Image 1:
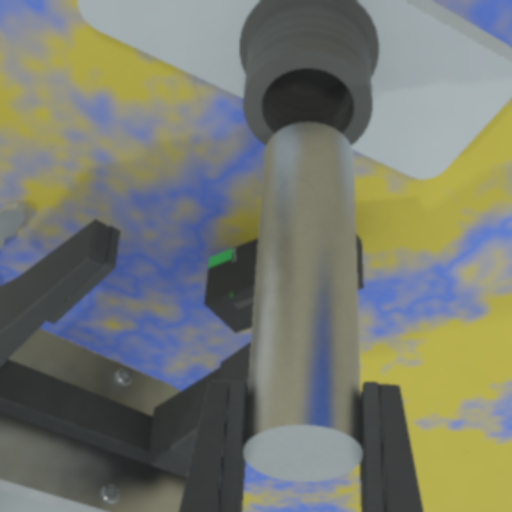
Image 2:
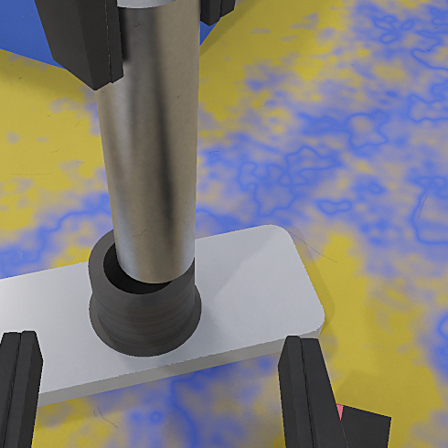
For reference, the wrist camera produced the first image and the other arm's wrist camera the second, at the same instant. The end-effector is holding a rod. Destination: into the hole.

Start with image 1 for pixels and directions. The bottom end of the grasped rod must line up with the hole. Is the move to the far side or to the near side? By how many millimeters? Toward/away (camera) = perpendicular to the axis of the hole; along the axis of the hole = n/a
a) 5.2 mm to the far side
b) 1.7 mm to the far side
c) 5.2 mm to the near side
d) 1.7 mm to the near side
c

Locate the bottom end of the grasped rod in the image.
(308, 158)

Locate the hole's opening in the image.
(307, 108)

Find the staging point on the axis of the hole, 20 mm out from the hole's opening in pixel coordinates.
(306, 177)

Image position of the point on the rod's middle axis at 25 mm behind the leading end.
(306, 252)

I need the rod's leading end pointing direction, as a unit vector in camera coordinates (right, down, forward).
[0.01, -0.81, 0.58]

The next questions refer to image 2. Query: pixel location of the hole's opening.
(141, 262)

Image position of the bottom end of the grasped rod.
(155, 251)

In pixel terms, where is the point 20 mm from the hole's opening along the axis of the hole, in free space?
(136, 206)

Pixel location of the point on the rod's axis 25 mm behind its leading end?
(151, 172)

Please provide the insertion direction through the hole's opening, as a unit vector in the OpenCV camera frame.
[0.02, 0.55, 0.83]

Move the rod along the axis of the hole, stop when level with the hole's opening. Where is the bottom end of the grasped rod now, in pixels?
(156, 274)

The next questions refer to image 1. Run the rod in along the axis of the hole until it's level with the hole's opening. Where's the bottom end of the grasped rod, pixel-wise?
(309, 130)
